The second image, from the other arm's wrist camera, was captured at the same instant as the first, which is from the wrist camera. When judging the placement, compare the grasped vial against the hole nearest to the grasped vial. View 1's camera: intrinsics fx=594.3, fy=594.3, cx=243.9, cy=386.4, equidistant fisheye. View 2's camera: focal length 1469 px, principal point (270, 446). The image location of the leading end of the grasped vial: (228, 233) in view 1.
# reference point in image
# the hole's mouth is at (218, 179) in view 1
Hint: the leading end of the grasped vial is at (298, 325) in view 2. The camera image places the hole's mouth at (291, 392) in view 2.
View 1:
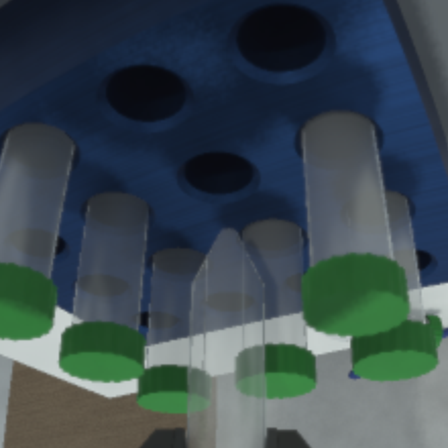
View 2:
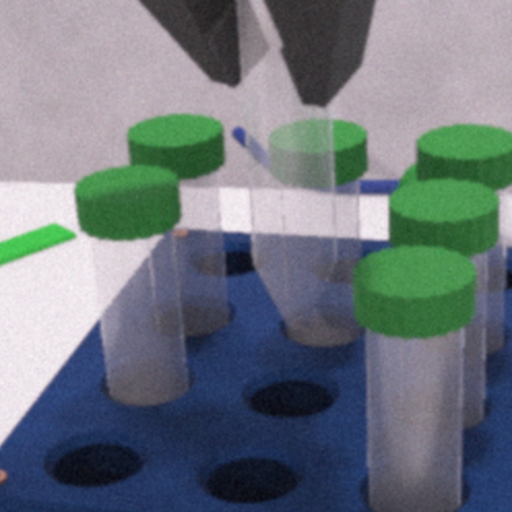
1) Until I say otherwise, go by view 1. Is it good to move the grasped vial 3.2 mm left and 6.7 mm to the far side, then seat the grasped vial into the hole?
Not yet. That move goes the wrong way. Shift the grasped vial 3.2 mm left and 6.7 mm to the near side. Then push it straight in.
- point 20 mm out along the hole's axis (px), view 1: (216, 238)
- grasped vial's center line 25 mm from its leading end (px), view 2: (293, 226)
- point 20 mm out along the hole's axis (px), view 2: (287, 316)
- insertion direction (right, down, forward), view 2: [0.05, 0.85, 0.52]
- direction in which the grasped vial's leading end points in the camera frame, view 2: [0.05, 0.85, 0.52]
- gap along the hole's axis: 14.0 mm
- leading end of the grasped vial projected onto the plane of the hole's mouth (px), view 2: (300, 377)
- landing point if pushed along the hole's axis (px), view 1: (229, 193)
